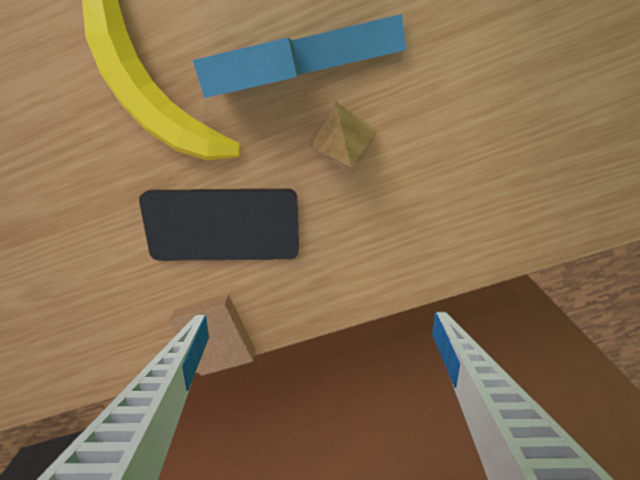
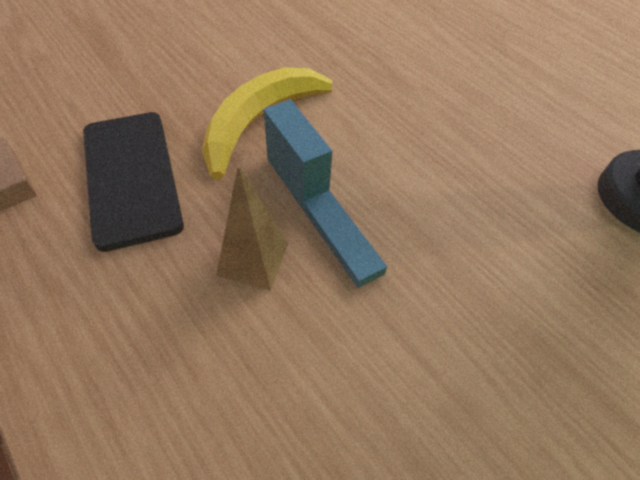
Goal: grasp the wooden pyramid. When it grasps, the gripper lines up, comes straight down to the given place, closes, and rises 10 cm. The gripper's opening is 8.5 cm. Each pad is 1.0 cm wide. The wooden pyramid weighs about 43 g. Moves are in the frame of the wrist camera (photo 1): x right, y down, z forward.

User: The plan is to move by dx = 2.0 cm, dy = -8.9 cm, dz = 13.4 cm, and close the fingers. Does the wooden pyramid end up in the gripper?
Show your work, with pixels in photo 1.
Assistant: Open fingertips: (288, 160) and (409, 158)
Their height above the table: 8.3 cm
Way in: clear.
The fingers overlap it by 2.2 cm from their tips.
Width at the pads: 1.3 cm
Once gripped, the pads press on it about 15° from head-on.
Weight: about 43 g
Center of mass: (343, 143), 0.0 cm horizontally from the middle of where it's gripped
The pads can hold that.
Answer: Yes.
